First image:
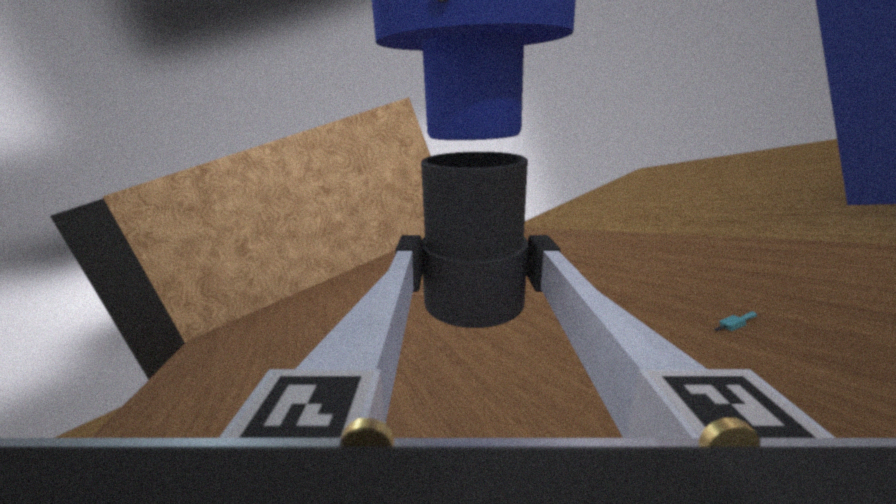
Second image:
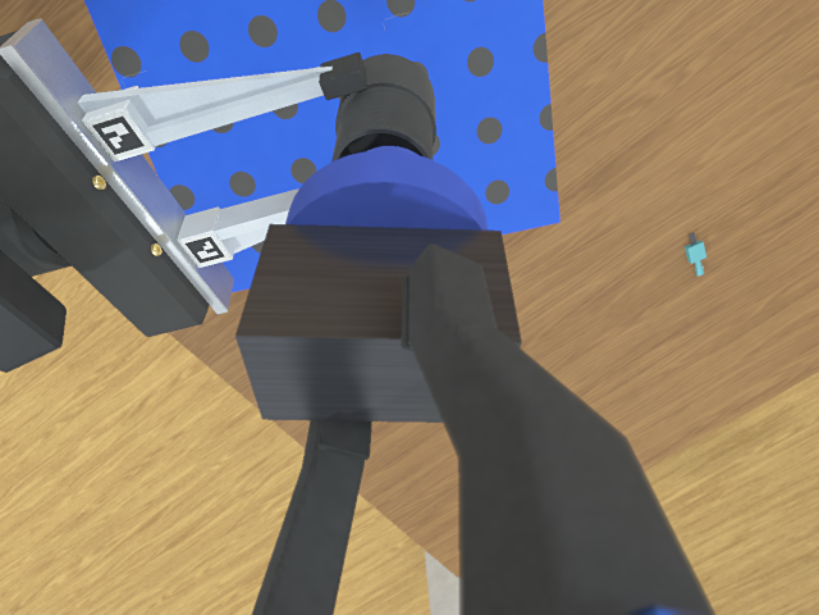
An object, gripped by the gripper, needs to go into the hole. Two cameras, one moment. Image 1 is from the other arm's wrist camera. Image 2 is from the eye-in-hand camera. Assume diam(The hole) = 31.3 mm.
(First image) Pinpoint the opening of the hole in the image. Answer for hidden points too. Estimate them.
(474, 158)
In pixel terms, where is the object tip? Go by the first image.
(474, 135)
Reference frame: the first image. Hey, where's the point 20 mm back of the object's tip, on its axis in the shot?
(473, 68)
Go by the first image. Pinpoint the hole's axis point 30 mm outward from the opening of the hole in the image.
(474, 56)
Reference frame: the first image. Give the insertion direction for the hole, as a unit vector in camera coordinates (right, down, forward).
[0.03, 0.92, 0.38]
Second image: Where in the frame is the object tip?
(390, 186)
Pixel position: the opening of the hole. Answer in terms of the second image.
(382, 175)
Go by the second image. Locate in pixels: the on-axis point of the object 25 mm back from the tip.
(388, 234)
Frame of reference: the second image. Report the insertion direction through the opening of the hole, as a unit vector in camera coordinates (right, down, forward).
[0.00, -0.73, 0.68]
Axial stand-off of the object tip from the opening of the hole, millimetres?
7.0 mm
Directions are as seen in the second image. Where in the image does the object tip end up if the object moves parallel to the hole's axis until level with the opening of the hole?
(391, 174)
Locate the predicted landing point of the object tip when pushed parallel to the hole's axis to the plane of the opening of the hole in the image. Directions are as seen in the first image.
(474, 157)
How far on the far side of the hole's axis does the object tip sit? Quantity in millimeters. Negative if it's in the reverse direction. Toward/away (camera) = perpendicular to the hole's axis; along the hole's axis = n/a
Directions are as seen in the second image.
-0.9
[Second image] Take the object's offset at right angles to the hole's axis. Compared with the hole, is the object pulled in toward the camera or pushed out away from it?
Pulled in
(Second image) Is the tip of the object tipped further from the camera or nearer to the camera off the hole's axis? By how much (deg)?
1 degree further
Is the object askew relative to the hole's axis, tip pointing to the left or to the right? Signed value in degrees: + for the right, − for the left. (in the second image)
0
